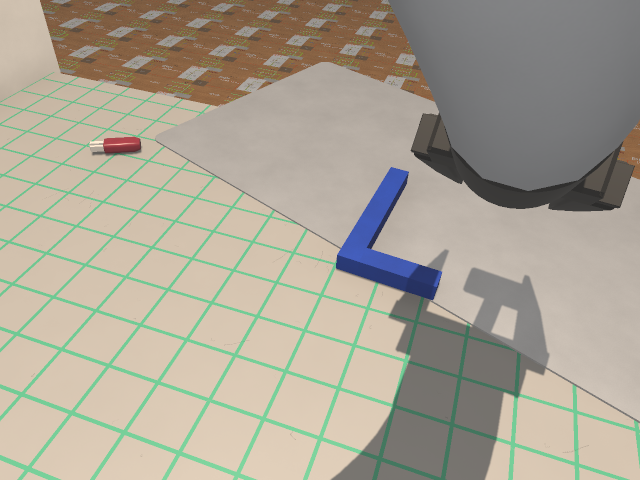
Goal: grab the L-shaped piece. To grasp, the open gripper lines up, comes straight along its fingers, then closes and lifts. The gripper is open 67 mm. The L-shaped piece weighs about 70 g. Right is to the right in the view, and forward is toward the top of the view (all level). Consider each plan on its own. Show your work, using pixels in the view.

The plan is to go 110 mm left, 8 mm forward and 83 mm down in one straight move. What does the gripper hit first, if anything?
Path of the gripper's tip: [506, 188] to [356, 254]
Height above the table: 97 mm to 15 mm
After 129 mm, a finger hits the L-shaped piece at [398, 269].
Answer: The L-shaped piece

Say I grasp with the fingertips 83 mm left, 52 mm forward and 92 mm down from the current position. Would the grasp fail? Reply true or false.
Open fingertips: [349, 220] and [414, 241]
Their height above the table: 5 mm
Way in: clear.
The fingers overlap it by 25 mm from their tips.
Width at the pads: 19 mm
Once gripped, the pads press on it head-on.
Weight: about 70 g
Center of mass: [382, 232]
The pads can hold that.
Answer: false

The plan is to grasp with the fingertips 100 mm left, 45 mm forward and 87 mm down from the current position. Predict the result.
Open fingertips: [332, 220] and [398, 242]
Their height above the table: 10 mm
Way in: clear.
The fingers overlap it by 18 mm from their tips.
Width at the pads: 20 mm
Once gripped, the pads press on it head-on.
Weight: about 70 g
Center of mass: [382, 232]
The pads can hold that.
Answer: It's held firmly, and lifts cleanly.

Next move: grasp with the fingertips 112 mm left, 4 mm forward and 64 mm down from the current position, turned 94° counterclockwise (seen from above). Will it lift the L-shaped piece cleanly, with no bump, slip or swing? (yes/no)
Open fingertips: [344, 266] and [368, 219]
Their height above the table: 33 mm
Way in: clear.
Between the pads: nothing. They close 15 mm to the side of it.
Answer: no

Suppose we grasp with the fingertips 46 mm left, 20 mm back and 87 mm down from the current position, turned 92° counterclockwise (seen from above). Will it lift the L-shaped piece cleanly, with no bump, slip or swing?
Open fingertips: [422, 308] and [441, 257]
Their height above the table: 11 mm
Way in: clear.
The fingers overlap it by 8 mm from their tips.
Width at the pads: 19 mm
Once gripped, the pads press on it head-on.
Weight: about 70 g
Center of mass: [382, 232]
The pads can hold that.
Answer: Yes.
